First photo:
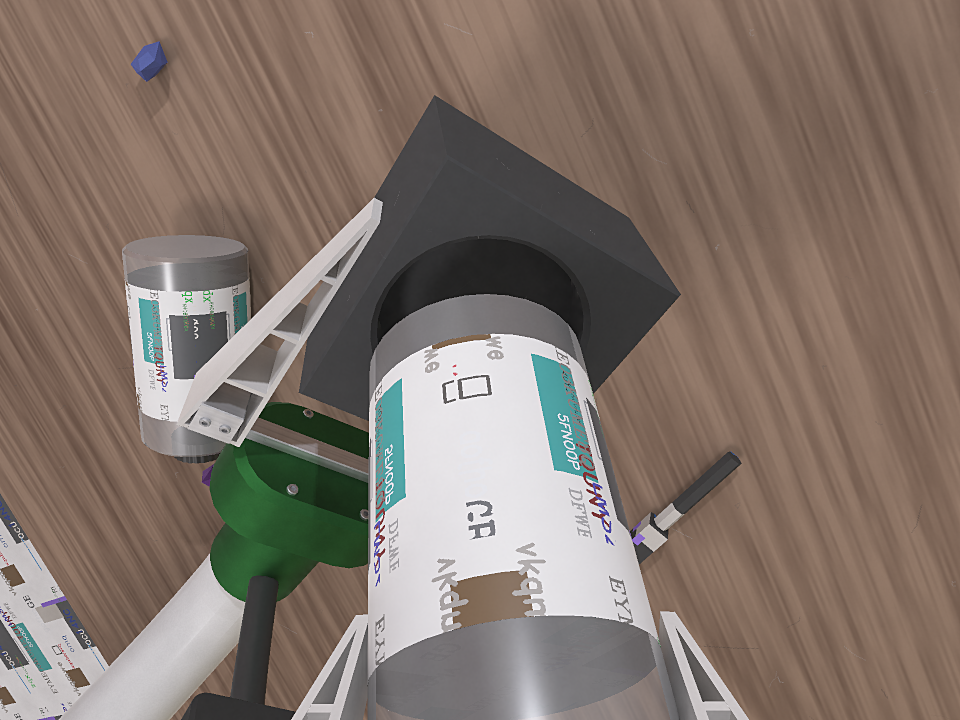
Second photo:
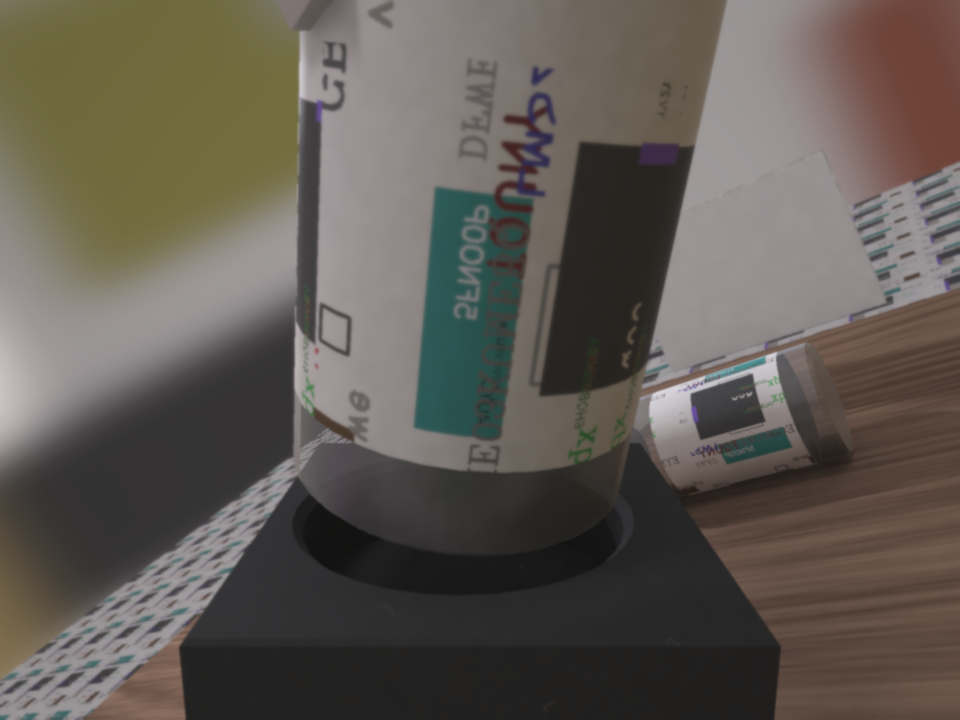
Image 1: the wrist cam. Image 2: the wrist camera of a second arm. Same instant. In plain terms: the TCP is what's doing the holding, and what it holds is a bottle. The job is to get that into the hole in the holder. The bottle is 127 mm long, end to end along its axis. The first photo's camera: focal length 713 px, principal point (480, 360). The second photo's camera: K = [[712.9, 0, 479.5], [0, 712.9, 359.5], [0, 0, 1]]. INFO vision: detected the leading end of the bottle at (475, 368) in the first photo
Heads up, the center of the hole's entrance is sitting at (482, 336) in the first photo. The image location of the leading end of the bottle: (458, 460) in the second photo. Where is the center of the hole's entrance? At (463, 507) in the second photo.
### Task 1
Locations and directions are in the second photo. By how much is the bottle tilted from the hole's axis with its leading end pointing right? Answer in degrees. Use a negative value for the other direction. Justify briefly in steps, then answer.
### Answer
Leading end at (458, 460)
50 mm back along its center line: (487, 213)
If it were straight, that would be at (456, 207)
The difference has a component of 29.6 px right
At about 5.5 px/mm, that's 29.6 / 5.5 = 5.4 mm
Its rear end leans asin(5.4 / 50) = 6° that way, so its leading end points left
Answer: -6

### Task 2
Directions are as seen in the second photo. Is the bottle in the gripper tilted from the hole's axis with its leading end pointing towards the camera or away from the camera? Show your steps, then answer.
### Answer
If it were straight, the bottle would be seen about 70° from end-on
It's seen about 60° from end-on
Its rear end leans 70 - 60 = 10° towards the camera, so its leading end points away from the camera
Answer: away

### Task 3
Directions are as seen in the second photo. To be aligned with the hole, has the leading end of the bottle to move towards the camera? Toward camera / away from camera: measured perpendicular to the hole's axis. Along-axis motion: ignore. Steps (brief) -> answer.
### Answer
The second photo: leading end at (458, 460), hole at (463, 507)
The first photo: leading end at (475, 368), hole at (482, 336)
Let g be the gap along the axis, d the offset away from the second photo's camera, and s the offset to the right in the second photo
s ≈ -1.1 mm
In the second photo it looks 9.4 mm out along the axis: 0.92 g + 0.4 d = 9.4
In the first photo it looks 9.0 mm out along the axis: 0.56 g - 0.62 d + 0.55 s = 9.0
Solving: g = 12.2 mm, d = -4.5 mm
Answer: no
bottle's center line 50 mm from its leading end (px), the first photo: (494, 510)
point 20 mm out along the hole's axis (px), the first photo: (489, 373)
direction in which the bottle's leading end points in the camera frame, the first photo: [-0.10, -0.74, 0.67]
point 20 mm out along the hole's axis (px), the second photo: (463, 416)
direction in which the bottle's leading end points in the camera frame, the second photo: [-0.11, 0.92, 0.38]
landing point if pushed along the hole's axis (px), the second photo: (458, 516)
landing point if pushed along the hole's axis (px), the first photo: (472, 345)
